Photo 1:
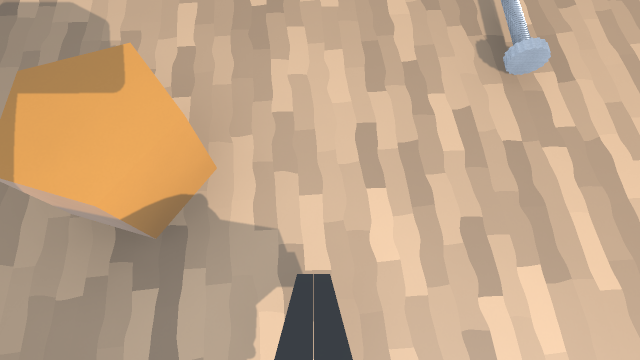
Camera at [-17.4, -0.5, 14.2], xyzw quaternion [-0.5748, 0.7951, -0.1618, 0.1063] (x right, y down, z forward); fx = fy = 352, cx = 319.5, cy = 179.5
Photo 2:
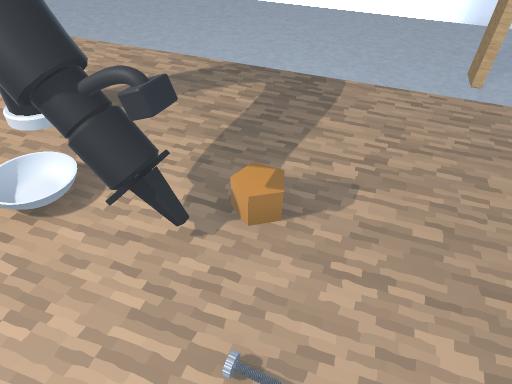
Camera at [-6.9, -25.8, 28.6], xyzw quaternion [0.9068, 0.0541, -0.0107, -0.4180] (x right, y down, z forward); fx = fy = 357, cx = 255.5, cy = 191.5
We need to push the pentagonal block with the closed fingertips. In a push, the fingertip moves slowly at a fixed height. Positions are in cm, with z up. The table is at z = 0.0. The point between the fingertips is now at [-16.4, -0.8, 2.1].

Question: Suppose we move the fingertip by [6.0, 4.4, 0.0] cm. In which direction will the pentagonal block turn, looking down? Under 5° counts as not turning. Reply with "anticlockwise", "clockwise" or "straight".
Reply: straight

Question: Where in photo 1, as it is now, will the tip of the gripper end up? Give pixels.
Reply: [151, 169]

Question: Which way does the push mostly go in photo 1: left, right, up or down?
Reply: left
